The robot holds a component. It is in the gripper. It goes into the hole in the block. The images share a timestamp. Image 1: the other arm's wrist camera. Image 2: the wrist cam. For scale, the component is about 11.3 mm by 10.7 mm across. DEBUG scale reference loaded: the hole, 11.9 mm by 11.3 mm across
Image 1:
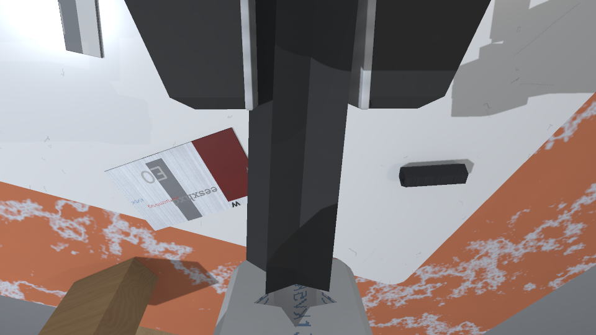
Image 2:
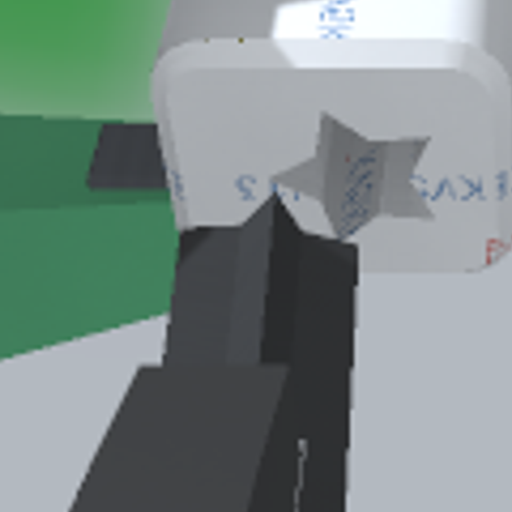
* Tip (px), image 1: [291, 267]
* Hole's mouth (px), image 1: [295, 292]
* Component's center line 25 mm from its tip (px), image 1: [305, 52]
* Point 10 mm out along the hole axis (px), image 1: [295, 233]
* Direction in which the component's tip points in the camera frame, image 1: [-0.06, 0.97, 0.24]
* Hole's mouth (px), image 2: [359, 179]
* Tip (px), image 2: [268, 256]
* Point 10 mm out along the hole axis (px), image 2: [345, 280]
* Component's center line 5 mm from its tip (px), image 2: [263, 313]
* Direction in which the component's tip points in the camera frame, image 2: [-0.05, -0.72, 0.69]
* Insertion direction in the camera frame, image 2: [0.00, -0.68, 0.73]
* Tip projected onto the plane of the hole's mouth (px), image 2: [283, 174]
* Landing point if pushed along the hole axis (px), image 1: [292, 320]
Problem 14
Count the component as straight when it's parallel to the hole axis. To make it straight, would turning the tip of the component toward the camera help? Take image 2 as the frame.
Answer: No
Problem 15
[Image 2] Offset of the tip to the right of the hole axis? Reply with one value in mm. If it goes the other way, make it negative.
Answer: -5.0
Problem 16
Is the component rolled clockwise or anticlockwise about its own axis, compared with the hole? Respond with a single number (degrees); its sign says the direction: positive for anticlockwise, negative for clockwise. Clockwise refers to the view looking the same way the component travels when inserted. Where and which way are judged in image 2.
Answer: -29
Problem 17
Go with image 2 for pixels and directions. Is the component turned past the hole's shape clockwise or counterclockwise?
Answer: clockwise
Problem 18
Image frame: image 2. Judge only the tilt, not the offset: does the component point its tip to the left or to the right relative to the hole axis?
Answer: Left
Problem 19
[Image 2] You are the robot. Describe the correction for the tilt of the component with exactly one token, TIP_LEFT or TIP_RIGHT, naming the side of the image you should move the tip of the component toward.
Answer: TIP_RIGHT
